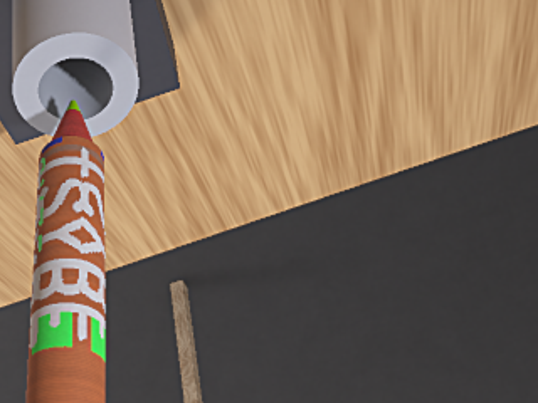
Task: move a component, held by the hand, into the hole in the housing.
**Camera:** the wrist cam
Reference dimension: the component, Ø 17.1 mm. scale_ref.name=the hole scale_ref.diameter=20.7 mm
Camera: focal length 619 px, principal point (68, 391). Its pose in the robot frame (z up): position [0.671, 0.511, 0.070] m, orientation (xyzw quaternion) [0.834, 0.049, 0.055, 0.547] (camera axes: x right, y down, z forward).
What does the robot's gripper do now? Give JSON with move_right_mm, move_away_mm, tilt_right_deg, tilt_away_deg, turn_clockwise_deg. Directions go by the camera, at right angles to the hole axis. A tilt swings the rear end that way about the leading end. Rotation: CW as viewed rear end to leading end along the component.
{"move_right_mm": 0.9, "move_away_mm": -1.2, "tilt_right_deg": 3, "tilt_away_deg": 1, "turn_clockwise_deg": 0}
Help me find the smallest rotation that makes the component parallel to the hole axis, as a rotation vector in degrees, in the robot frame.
[0, 3, 0]
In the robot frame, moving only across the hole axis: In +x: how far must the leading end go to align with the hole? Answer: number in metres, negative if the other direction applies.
0.0006
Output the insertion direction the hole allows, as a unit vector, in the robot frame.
[0.00, 0.00, -1.00]
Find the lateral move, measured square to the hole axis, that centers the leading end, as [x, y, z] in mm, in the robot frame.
[0.6, 1.4, 0.0]
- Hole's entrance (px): (75, 91)
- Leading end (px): (73, 102)
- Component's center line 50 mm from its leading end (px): (69, 251)
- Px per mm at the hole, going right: 3.6
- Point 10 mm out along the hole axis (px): (77, 118)
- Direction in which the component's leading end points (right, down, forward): [0.02, -0.91, 0.41]
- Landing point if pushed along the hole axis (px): (72, 94)
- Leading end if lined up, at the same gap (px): (76, 98)
